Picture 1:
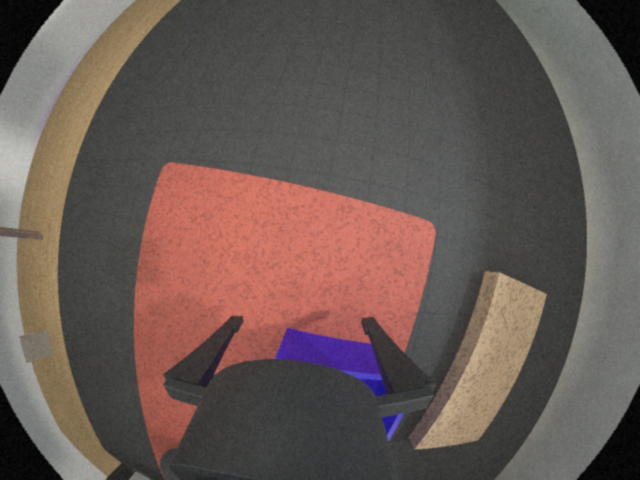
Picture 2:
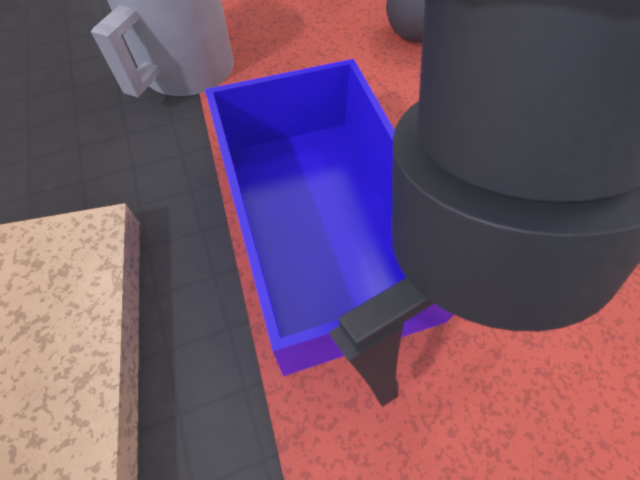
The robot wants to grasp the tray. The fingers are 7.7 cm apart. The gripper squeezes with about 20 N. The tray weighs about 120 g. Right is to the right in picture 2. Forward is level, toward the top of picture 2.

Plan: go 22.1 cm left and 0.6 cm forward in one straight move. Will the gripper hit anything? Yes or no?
Yes
